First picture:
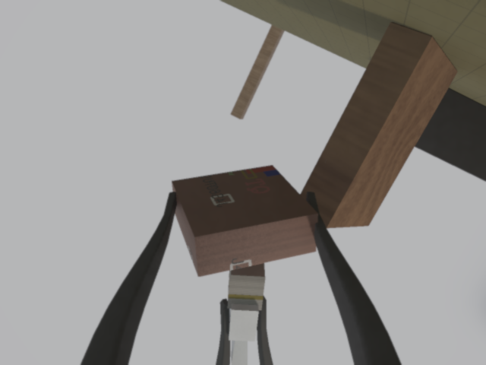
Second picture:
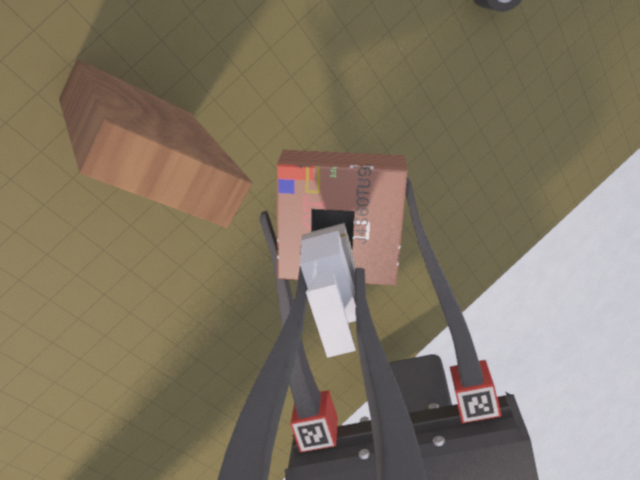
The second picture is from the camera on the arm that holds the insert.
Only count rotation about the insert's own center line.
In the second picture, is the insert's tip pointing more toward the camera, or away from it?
Away
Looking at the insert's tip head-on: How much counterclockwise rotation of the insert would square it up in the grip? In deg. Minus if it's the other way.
17.6
